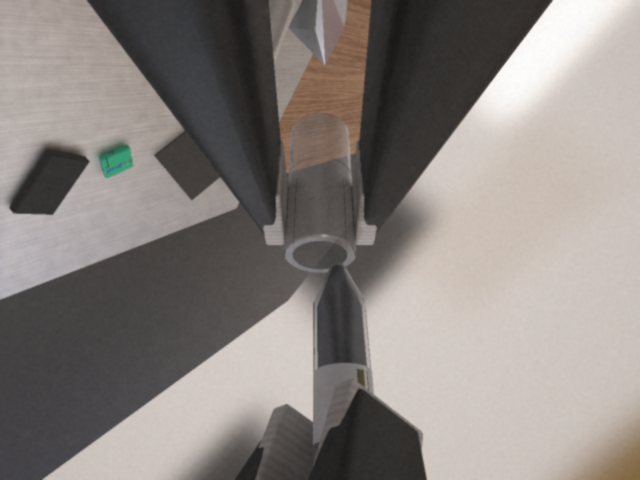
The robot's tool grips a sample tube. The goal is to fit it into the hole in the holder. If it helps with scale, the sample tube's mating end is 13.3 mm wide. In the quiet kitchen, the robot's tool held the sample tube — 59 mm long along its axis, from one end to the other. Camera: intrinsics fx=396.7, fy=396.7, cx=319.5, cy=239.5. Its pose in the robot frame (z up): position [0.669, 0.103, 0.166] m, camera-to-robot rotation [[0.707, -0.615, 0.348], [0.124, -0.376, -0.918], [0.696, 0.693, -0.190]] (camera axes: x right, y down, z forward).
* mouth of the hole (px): (320, 255)
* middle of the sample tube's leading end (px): (337, 265)
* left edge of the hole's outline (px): (292, 256)
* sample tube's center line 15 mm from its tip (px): (339, 316)
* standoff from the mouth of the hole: 2.3 mm
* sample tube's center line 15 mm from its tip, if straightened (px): (338, 317)
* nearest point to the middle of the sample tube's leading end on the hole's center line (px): (320, 263)
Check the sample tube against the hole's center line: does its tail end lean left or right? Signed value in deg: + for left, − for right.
-1
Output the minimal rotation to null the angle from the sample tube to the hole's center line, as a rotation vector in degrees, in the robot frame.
[2, 0, 2]
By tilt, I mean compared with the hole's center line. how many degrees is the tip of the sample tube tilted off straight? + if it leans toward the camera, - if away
-3°
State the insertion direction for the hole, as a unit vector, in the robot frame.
[0.71, -0.19, -0.68]
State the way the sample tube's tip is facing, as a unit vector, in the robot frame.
[0.69, -0.25, -0.68]
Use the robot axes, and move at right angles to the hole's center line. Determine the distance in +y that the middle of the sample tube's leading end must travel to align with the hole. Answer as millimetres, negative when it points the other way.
0.4
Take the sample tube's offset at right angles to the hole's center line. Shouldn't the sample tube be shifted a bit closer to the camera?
Yes
